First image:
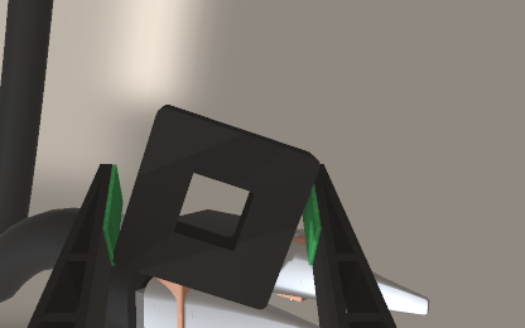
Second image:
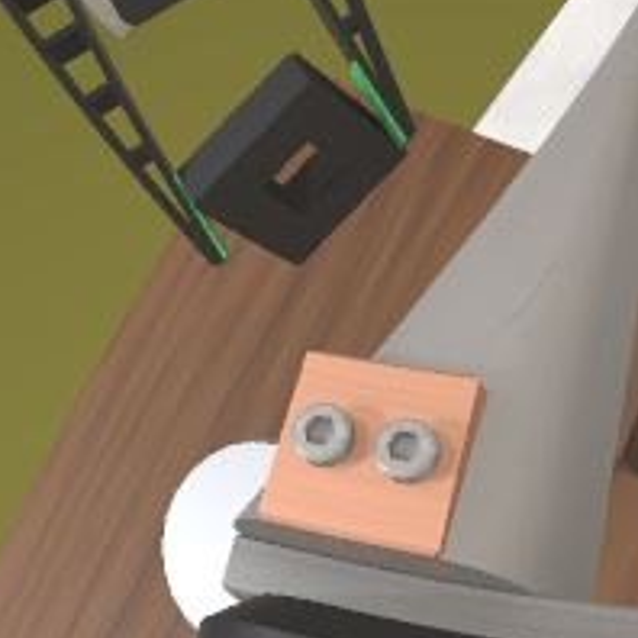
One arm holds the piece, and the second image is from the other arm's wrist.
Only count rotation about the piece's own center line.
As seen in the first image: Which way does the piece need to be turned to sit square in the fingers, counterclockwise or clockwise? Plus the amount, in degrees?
18.5 deg counterclockwise
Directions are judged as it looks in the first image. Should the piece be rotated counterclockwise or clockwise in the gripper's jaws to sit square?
Counterclockwise
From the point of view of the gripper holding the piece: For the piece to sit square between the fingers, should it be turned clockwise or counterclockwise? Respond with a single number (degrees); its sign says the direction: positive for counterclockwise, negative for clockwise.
18.5
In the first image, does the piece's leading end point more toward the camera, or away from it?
Away
